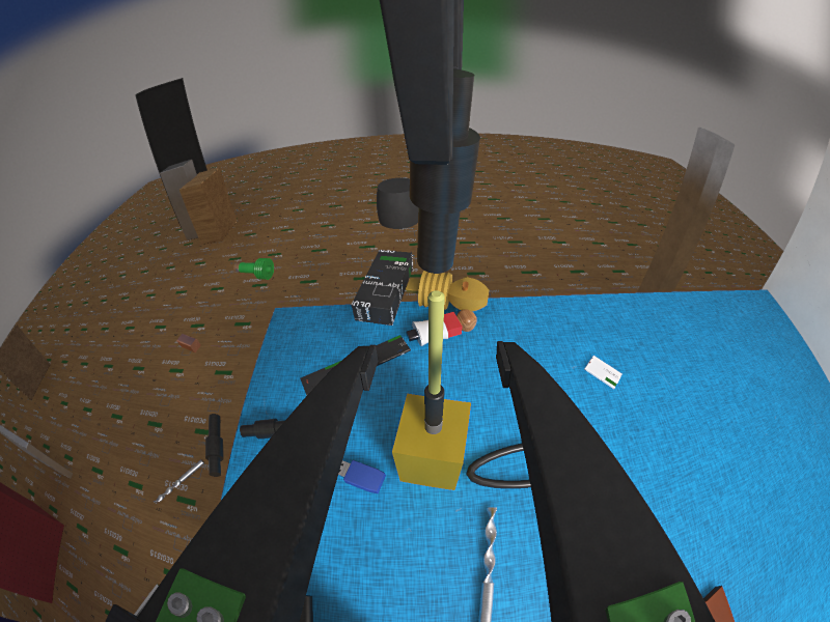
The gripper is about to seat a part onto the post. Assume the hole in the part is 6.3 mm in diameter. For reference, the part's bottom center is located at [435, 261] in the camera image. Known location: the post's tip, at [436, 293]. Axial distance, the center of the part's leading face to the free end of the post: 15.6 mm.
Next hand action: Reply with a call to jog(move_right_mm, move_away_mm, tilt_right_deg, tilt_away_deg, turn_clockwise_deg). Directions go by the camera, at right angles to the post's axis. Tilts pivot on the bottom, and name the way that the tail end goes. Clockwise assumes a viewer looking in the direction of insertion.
jog(0.5, 1.8, -3, 8, 0)
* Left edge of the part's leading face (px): [417, 260]
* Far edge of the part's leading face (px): [435, 249]
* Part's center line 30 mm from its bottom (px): [441, 178]
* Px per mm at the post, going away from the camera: 1.9
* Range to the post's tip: 11.7 cm
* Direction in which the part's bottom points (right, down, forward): [-0.02, 0.61, 0.79]
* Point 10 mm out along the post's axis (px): [436, 271]
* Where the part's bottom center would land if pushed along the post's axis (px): [434, 297]
